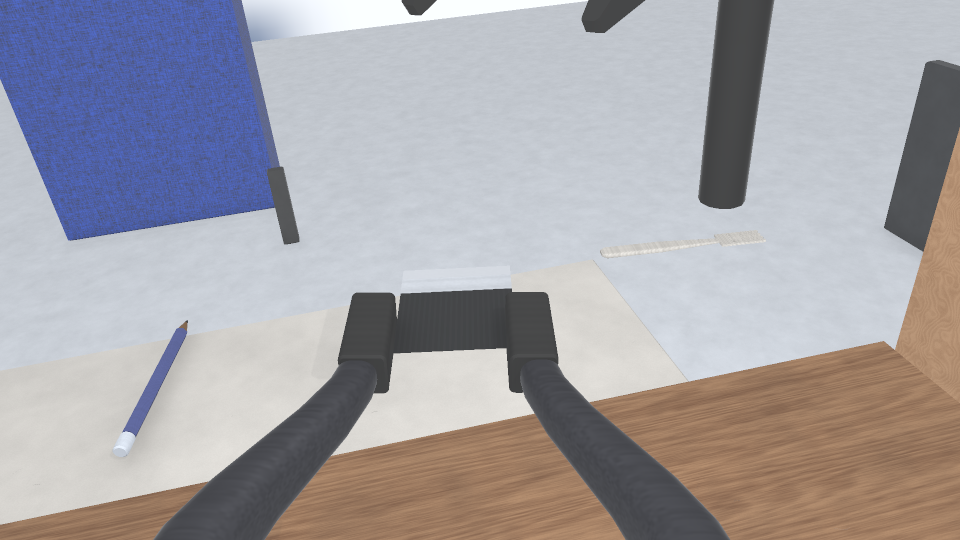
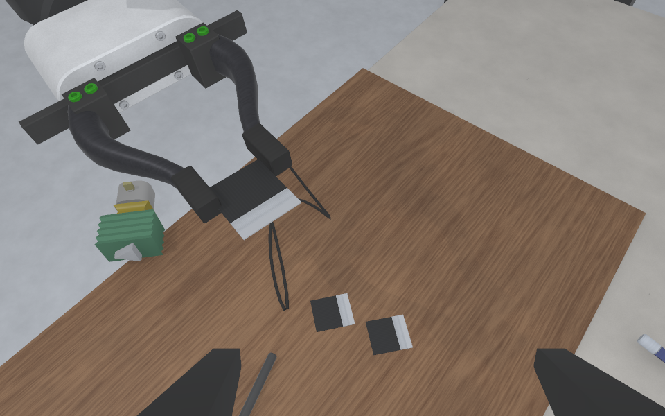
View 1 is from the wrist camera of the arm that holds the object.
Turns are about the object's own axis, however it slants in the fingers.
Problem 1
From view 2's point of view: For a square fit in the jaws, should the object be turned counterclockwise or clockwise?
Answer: Counterclockwise
